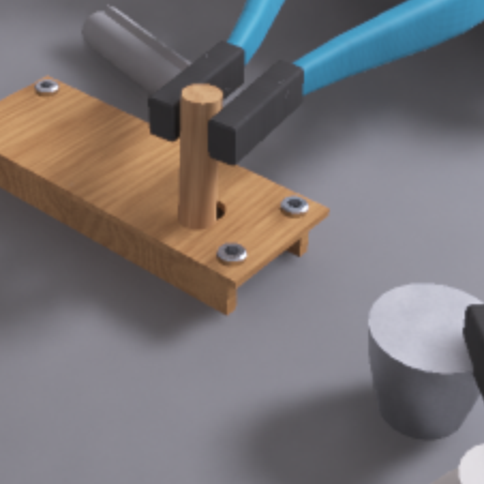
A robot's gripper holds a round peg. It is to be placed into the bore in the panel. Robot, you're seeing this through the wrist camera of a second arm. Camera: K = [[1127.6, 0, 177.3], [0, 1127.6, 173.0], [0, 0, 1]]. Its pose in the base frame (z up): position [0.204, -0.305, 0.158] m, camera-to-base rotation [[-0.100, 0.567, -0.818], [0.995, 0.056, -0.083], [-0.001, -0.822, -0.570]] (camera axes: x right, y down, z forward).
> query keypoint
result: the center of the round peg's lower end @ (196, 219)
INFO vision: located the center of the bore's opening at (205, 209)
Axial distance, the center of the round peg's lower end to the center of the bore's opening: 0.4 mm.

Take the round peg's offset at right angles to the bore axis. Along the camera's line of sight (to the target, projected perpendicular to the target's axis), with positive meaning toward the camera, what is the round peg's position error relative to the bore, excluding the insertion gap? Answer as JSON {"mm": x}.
{"mm": 4.0}
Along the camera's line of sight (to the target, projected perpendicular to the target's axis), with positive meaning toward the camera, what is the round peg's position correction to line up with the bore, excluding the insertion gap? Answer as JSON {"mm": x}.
{"mm": -4.0}
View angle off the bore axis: 53.4°
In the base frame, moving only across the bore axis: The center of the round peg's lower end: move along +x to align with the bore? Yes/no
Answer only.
No
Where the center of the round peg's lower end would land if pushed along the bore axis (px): (196, 220)
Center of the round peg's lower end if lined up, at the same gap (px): (205, 208)
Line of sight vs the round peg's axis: 55.7°
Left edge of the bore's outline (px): (185, 209)
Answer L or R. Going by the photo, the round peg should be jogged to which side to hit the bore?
R
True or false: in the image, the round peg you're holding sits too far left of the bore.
True
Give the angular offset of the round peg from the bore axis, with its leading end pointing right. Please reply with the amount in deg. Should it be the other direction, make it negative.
-1.4
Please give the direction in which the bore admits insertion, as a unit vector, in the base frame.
[0.00, 0.00, -1.00]
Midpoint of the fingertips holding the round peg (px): (190, 132)
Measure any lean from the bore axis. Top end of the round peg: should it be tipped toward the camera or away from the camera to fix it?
toward
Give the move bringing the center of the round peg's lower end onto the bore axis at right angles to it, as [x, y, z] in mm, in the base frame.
[-4.1, 1.6, 0.0]
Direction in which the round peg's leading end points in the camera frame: [-0.02, 0.85, 0.53]
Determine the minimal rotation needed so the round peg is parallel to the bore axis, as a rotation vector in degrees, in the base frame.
[1, 3, 0]
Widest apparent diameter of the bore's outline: 41 px
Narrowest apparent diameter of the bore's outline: 24 px
